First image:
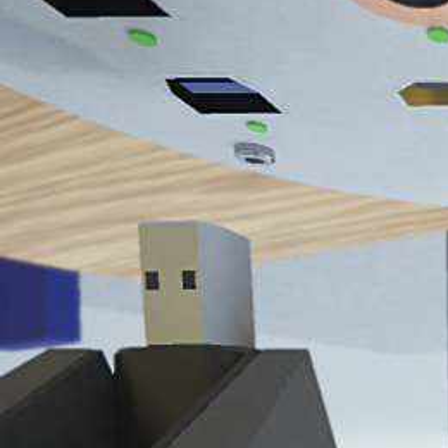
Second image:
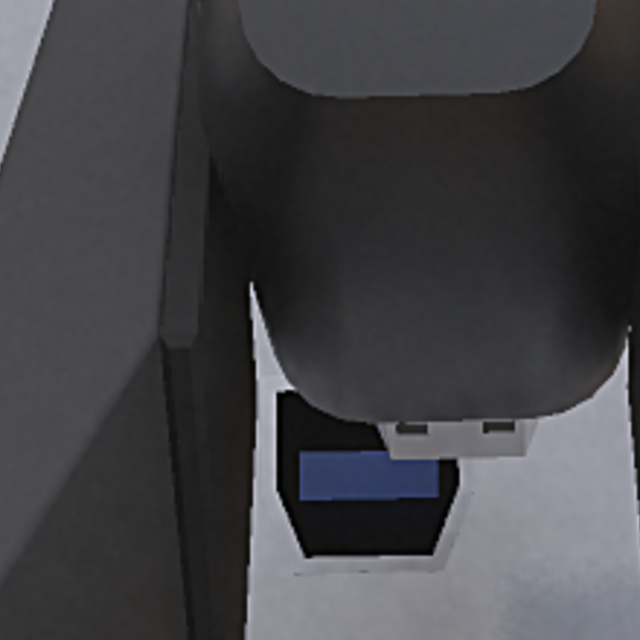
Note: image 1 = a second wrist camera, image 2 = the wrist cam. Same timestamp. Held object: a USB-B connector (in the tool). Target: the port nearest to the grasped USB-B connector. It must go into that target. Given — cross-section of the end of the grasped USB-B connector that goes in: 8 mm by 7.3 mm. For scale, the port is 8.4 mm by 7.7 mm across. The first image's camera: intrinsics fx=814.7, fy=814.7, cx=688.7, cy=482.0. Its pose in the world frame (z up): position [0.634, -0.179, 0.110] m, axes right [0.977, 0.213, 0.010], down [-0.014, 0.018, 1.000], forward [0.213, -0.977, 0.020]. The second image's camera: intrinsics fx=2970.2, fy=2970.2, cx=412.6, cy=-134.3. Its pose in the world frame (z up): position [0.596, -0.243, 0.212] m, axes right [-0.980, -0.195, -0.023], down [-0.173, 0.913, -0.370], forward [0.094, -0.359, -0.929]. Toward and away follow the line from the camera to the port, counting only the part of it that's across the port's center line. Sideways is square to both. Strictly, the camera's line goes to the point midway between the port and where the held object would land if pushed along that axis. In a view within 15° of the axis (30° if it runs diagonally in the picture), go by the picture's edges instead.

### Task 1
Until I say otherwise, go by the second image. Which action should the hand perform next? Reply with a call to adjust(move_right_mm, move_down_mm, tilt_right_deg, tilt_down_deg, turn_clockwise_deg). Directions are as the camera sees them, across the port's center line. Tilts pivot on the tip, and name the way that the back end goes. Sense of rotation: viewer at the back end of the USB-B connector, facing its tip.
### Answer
adjust(-4.2, 1.9, 1, 2, 0)

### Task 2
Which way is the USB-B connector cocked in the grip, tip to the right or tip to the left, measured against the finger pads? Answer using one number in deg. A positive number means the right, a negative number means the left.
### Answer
1

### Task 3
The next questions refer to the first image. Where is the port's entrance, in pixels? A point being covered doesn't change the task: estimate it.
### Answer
(219, 96)

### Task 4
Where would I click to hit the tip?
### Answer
(190, 229)

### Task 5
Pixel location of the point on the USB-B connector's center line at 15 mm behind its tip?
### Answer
(199, 380)

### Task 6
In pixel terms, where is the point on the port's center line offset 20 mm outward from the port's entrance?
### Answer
(224, 302)

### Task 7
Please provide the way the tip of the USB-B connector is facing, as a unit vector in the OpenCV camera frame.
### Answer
[-0.02, -1.00, -0.06]

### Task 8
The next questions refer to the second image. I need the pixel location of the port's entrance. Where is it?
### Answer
(367, 471)

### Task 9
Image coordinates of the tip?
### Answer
(456, 374)

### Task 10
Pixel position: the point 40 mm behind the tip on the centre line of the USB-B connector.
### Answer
(424, 42)

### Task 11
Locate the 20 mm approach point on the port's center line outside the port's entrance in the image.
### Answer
(349, 381)

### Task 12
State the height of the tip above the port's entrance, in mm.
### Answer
12.3 mm

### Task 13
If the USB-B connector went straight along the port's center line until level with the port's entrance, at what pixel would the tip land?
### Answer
(459, 430)

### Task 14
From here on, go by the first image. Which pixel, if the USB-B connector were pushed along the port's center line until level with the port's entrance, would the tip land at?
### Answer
(187, 104)
